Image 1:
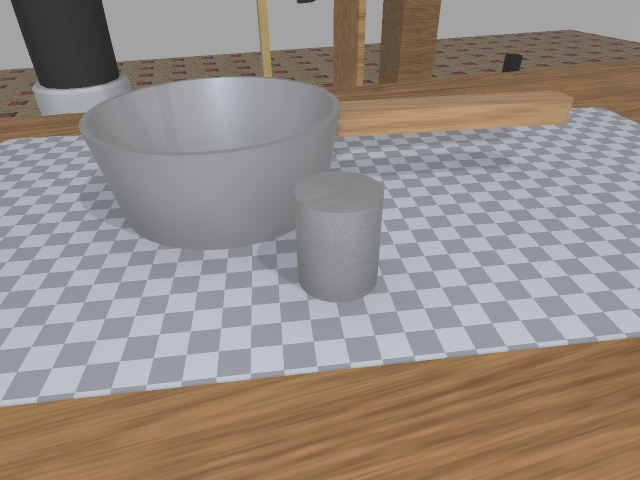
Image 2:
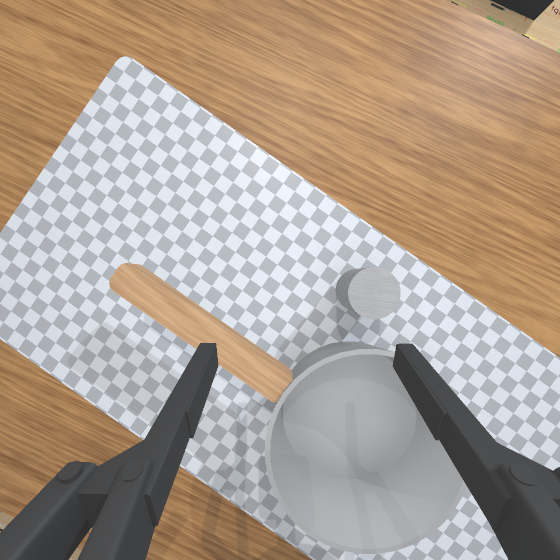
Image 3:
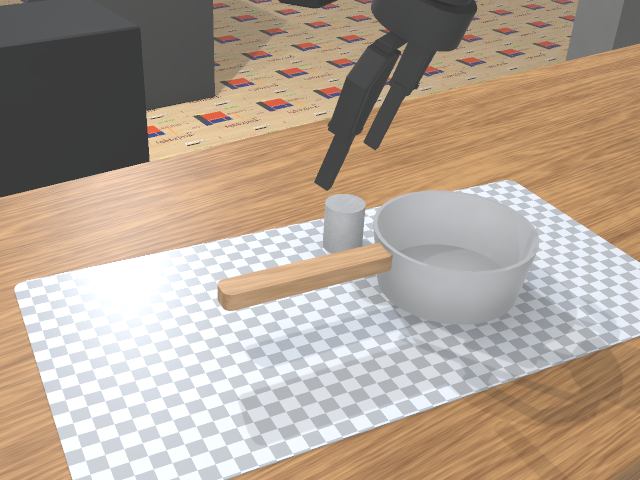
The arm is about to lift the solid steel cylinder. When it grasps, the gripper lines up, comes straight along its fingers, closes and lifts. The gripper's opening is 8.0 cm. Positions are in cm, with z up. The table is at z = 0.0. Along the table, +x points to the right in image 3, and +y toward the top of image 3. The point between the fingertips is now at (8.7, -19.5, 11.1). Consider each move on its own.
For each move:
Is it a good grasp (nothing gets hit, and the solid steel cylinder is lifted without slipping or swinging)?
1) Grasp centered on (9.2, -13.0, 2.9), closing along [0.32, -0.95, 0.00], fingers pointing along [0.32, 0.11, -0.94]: Yes
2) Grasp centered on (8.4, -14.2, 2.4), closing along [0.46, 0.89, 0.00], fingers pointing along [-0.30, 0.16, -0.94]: Yes
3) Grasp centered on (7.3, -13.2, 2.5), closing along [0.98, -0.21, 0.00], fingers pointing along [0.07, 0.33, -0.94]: Yes
